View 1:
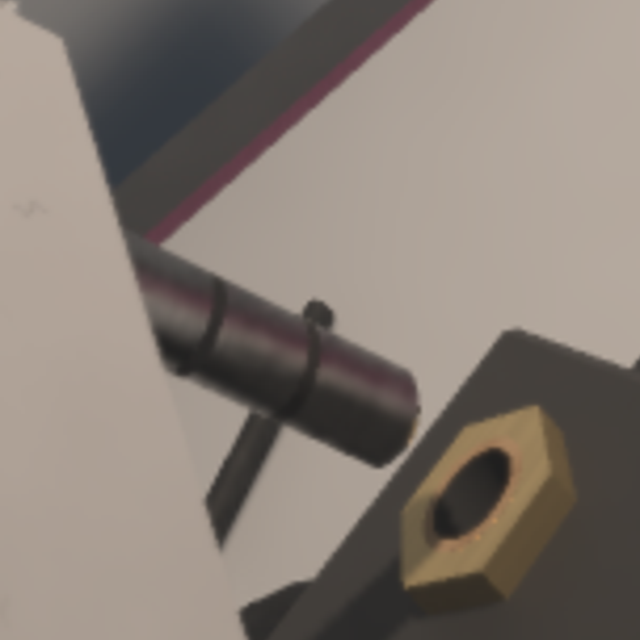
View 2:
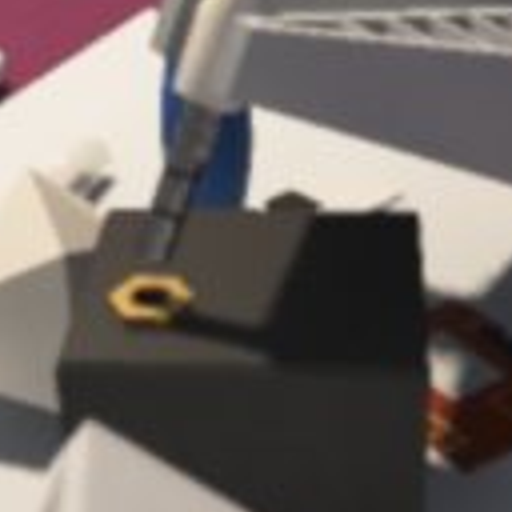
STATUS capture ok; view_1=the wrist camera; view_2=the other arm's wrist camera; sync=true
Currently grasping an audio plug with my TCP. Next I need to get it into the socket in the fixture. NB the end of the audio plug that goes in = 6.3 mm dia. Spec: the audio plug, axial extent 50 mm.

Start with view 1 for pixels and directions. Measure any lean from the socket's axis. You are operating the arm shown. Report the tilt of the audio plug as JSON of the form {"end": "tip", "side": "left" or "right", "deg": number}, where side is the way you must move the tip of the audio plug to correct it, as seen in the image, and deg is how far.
{"end": "tip", "side": "left", "deg": 19}

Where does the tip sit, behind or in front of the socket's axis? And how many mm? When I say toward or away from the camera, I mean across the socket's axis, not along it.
in front, 0.6 mm

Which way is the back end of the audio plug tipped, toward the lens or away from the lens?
Toward the lens

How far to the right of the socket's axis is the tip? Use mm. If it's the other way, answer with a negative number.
-0.5
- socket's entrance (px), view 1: (472, 493)
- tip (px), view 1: (398, 421)
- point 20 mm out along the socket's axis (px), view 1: (273, 270)
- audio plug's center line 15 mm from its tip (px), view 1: (216, 334)
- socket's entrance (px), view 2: (150, 296)
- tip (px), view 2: (151, 258)
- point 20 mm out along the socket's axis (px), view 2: (142, 193)
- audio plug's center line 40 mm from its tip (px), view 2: (227, 38)
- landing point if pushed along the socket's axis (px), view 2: (154, 294)
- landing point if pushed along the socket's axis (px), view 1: (471, 502)

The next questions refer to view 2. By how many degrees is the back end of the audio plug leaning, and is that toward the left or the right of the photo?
22°, toward the right.

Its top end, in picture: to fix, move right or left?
left
